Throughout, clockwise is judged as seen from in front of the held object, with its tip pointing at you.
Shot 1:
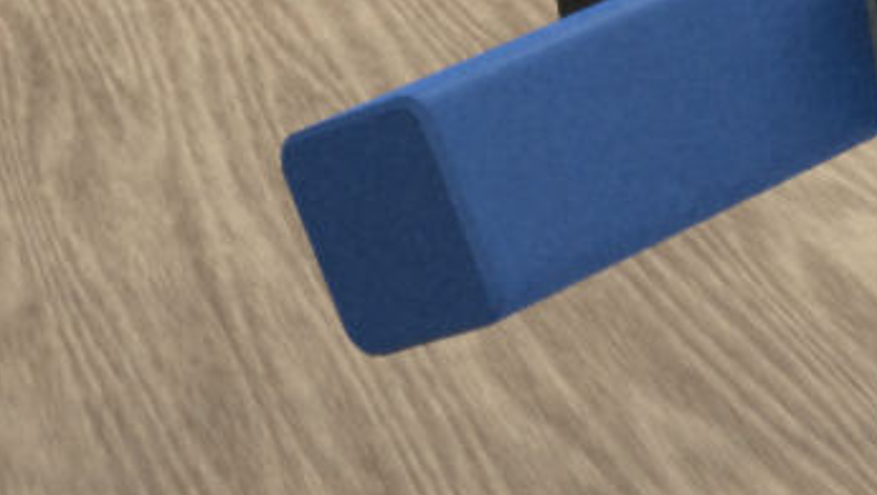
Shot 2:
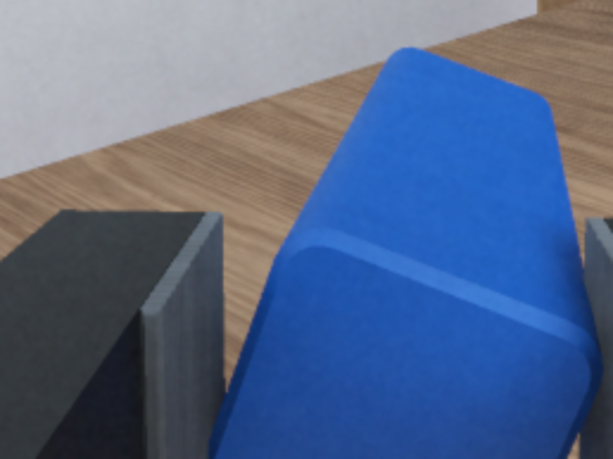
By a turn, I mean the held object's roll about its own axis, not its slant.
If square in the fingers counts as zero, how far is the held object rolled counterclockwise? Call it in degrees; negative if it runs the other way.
20
